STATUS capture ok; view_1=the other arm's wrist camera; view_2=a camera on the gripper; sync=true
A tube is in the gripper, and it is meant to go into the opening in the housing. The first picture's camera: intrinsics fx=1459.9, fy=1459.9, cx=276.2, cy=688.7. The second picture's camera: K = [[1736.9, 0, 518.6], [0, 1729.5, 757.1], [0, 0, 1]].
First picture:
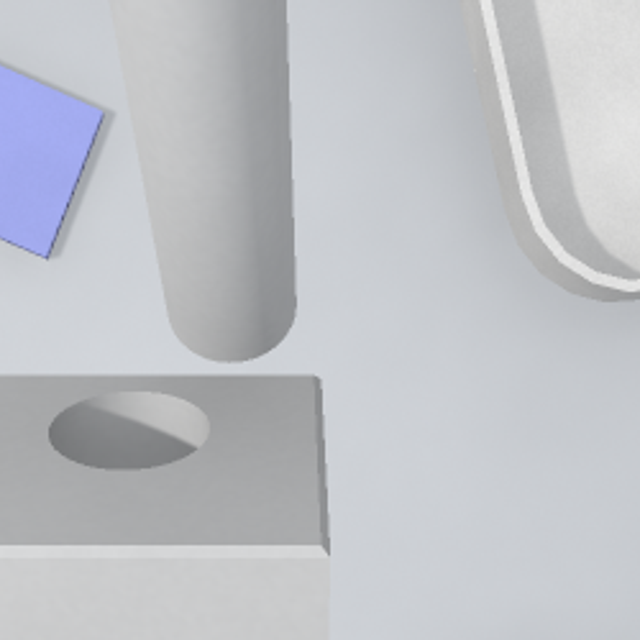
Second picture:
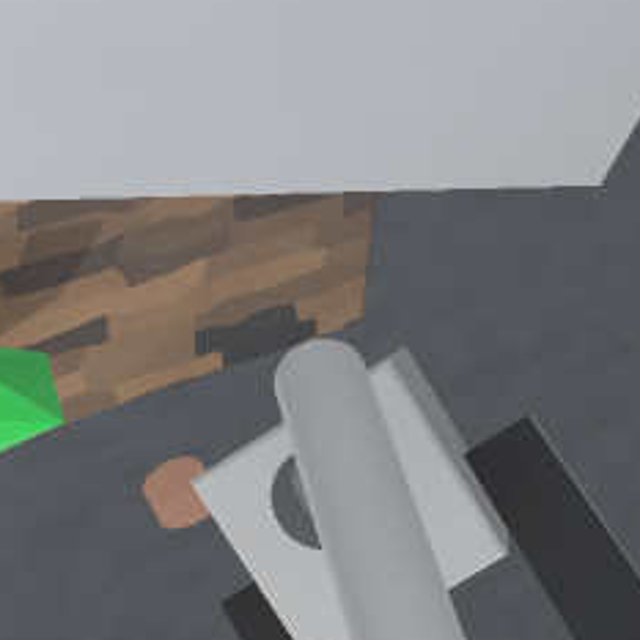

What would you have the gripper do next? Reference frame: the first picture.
Tilt the tube's back end 4° right and 33° farther from the camera, pivoting on its leading end. Shift the tube 9 mm left and 11 mm closer to the camera. Then slide it straight in.
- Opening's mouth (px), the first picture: x=129, y=429
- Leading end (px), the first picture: x=231, y=305
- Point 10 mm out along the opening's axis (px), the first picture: x=120, y=306
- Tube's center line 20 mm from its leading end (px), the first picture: x=214, y=143
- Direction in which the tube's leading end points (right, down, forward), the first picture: [0.03, 0.30, 0.95]
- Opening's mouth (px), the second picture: x=323, y=497
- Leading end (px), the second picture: x=320, y=379
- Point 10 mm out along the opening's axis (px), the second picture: x=314, y=509
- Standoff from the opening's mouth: 5 mm
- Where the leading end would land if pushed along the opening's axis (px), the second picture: x=325, y=377
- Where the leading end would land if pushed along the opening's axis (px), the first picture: x=232, y=361
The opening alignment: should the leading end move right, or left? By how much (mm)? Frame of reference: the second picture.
1 mm left
